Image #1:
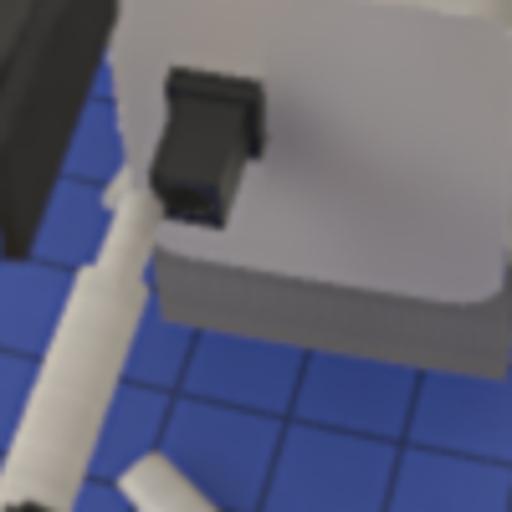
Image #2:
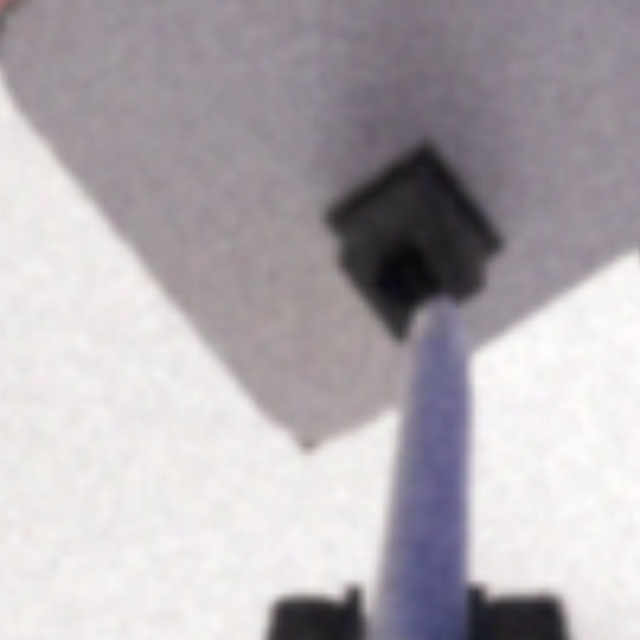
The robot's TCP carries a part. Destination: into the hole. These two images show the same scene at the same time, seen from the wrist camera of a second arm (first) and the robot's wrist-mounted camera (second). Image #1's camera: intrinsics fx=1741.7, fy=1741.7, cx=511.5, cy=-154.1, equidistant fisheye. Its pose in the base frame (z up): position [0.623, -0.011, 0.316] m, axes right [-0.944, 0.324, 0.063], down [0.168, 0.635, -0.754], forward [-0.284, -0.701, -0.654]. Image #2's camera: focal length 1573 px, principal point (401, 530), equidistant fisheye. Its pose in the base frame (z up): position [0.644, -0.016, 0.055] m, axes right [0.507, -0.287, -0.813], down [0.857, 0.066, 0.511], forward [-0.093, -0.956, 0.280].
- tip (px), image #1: (143, 205)
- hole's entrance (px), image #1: (186, 202)
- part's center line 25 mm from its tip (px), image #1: (98, 325)
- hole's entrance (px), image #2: (411, 275)
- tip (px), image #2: (446, 327)
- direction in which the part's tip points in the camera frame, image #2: [0.06, -0.48, 0.88]
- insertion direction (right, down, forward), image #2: [0.02, -0.45, 0.89]
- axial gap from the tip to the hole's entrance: 2.2 mm
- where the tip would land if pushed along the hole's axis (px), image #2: (446, 320)
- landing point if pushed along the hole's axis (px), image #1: (147, 195)
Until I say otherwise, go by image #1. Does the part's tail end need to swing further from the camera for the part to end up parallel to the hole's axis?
yes
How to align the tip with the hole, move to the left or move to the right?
right
